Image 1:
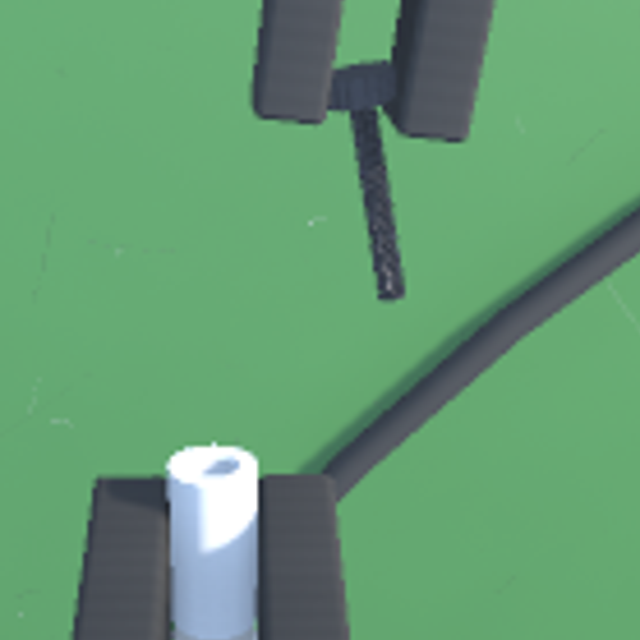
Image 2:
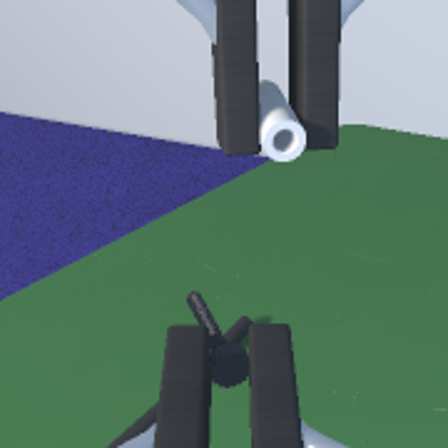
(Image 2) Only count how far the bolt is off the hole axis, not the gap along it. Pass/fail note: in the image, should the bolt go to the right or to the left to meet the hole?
To the right

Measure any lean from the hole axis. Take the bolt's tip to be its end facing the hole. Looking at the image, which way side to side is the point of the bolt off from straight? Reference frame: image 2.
Left

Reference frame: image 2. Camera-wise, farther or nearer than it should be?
Farther

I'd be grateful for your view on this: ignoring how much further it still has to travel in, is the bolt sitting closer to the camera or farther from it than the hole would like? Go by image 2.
farther

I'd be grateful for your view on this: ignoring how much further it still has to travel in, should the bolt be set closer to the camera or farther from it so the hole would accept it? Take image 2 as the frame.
closer
